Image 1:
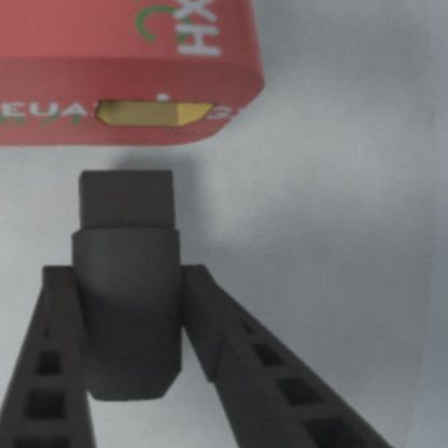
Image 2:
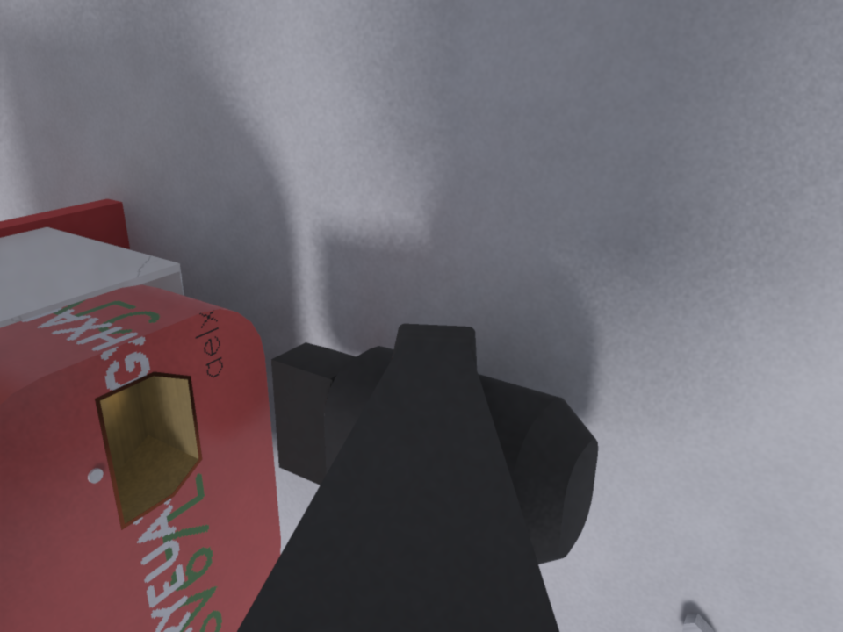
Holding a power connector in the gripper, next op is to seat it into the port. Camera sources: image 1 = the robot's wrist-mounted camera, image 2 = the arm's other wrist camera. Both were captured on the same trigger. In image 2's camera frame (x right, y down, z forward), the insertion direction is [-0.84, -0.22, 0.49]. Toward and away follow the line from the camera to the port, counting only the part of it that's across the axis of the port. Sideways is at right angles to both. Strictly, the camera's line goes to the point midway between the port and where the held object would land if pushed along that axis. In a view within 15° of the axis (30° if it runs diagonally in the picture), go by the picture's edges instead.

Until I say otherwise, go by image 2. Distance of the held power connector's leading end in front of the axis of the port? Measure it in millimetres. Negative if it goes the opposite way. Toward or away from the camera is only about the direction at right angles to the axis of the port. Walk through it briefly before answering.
Image 2: tip at (302, 398), port at (155, 441)
Image 1: tip at (122, 176), port at (151, 114)
Let g be the gap along the axis, d the offset away from image 2's camera, and s the offset downward in image 2
s ≈ -15.0 mm
In image 2 it looks 17.6 mm out along the axis: 0.7 g + 0.71 d + 0.07 s = 17.6
In image 1 it looks -7.5 mm across the axis (right is positive): -0.82 d - 0.57 s = -7.5
Solving: g = 6.8 mm, d = 19.6 mm
So: -19.6

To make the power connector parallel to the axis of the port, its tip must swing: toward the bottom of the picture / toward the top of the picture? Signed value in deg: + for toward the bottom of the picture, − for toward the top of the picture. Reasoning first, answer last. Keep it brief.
Tip at (302, 398)
50 mm back along its center line: (579, 498)
If it were straight, that would be at (578, 501)
The difference has a component of 2.7 px toward the top of the picture
At about 7.43 px/mm, that's 2.7 / 7.43 = 0.4 mm
Its tail end leans asin(0.4 / 50) = 0° that way
So: 0

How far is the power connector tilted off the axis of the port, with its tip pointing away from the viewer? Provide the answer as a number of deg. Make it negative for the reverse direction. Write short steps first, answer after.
If it were straight, the power connector would be seen about 53° from end-on
It's seen about 53° from end-on
Its tail end leans 53 - 53 = 0°
So: 0
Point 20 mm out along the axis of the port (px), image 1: (156, 218)
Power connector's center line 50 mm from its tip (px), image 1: (127, 396)
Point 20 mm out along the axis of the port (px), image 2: (251, 488)
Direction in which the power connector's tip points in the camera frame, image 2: [-0.84, -0.21, 0.50]
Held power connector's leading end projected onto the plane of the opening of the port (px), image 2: (273, 387)
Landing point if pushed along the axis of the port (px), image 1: (121, 147)
